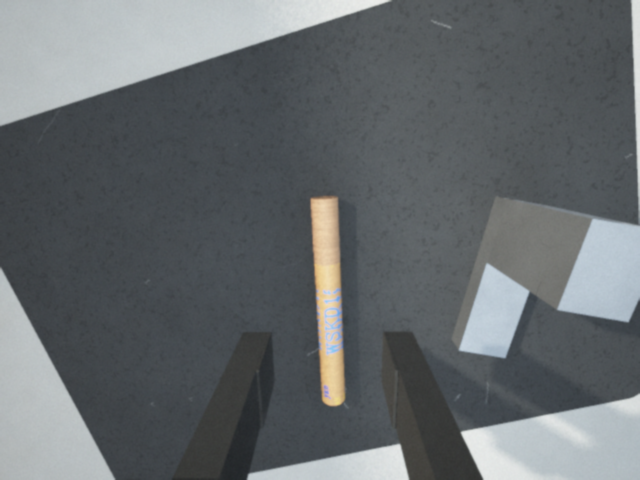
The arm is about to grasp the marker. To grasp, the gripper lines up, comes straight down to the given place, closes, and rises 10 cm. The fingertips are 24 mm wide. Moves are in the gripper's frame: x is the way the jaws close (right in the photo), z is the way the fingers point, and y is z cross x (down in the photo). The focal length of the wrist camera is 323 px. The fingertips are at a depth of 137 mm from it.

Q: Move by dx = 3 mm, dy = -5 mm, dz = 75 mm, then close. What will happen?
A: It's held firmly, and lifts cleanly.
